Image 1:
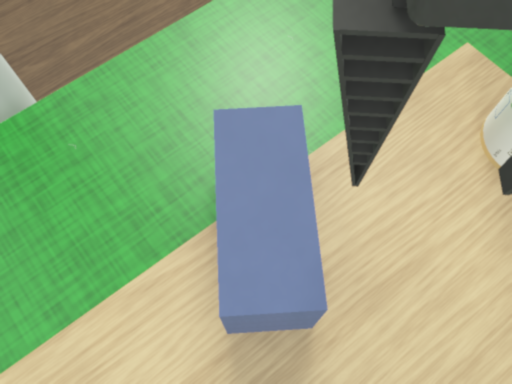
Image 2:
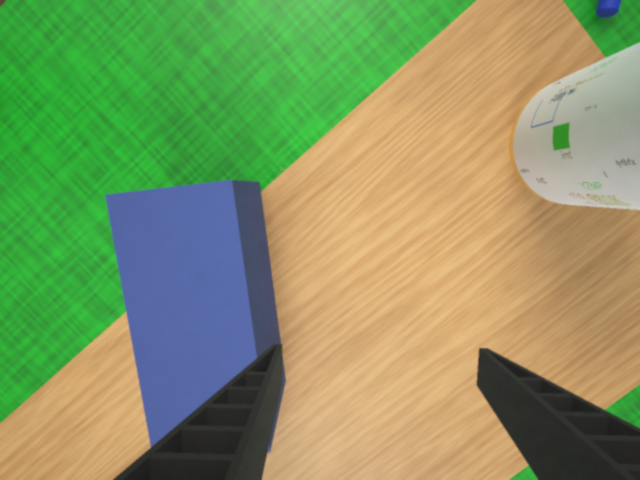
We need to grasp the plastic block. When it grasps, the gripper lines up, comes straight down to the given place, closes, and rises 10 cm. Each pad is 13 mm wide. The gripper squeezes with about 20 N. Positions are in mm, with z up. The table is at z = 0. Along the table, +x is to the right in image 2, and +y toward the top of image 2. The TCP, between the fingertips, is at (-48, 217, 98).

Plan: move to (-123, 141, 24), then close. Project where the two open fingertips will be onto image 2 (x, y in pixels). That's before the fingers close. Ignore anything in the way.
(160, 436) and (279, 439)

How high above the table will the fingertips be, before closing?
24 mm

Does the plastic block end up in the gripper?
No

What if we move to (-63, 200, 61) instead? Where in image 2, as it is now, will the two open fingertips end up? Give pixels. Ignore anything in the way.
(257, 364) and (408, 367)

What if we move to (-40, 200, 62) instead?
(312, 366) and (464, 369)

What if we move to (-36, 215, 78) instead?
(320, 345) and (491, 349)

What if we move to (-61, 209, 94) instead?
(245, 381) and (433, 385)

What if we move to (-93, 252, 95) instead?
(146, 257) and (341, 261)

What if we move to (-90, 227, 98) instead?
(155, 335) and (349, 338)

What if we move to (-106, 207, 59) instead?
(159, 346) and (307, 349)
